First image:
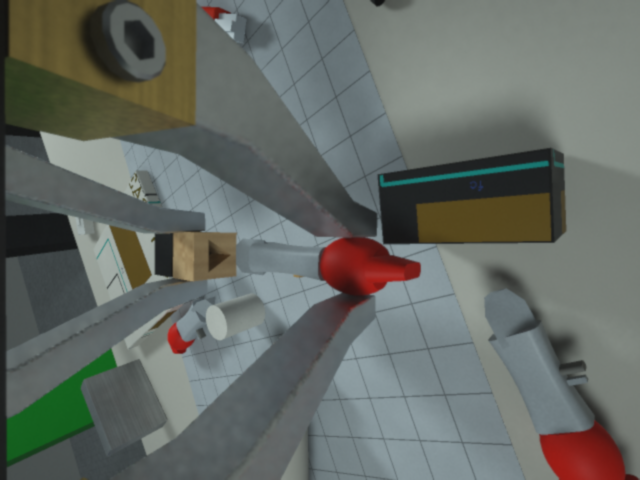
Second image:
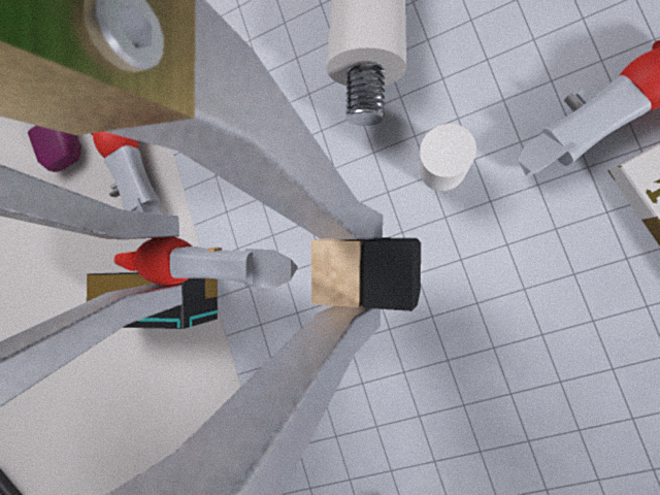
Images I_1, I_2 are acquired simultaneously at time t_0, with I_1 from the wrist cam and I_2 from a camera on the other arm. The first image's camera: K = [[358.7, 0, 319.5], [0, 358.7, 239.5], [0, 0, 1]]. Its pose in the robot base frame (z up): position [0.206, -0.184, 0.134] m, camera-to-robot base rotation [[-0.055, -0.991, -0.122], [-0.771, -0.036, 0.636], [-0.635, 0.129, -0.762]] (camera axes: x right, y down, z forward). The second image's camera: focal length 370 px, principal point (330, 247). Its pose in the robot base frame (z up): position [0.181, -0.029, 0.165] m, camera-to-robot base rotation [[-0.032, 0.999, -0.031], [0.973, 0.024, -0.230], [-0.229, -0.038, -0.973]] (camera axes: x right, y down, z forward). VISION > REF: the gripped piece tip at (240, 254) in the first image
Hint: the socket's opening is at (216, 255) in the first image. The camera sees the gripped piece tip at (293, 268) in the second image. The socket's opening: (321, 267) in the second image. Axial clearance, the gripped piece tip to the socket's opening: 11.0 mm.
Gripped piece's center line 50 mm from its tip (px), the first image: (349, 264)
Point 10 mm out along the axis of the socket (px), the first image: (232, 257)
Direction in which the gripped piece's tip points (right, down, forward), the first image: [-0.82, -0.05, 0.57]
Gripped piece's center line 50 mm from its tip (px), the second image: (172, 260)
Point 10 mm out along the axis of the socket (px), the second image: (292, 266)
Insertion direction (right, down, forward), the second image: [0.96, 0.02, -0.28]
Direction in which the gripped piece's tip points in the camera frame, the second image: [0.95, 0.04, -0.31]
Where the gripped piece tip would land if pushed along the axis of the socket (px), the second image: (324, 269)
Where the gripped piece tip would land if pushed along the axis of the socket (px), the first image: (222, 252)
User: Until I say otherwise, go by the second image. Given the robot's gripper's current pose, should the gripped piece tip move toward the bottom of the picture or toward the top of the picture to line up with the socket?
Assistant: Up
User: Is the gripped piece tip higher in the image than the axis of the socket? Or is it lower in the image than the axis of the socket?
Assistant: Lower
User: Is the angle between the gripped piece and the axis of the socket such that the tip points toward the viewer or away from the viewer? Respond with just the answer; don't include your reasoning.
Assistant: Toward
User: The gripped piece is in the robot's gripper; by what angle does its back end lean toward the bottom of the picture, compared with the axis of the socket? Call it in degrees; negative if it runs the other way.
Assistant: -1
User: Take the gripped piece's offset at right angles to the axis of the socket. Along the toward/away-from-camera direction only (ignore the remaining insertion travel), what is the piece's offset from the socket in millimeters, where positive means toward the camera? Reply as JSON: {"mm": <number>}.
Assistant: {"mm": -3}
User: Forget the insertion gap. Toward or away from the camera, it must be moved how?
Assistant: Toward the camera
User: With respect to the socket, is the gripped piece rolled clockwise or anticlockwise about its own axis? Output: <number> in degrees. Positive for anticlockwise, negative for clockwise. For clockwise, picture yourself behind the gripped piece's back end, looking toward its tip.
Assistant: 0
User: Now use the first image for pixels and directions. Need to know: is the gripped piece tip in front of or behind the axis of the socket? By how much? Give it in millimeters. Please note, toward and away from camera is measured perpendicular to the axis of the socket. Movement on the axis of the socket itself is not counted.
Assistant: Behind, 3 mm
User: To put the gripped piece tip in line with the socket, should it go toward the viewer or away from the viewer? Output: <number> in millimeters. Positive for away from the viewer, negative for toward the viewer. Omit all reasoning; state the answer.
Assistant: -3
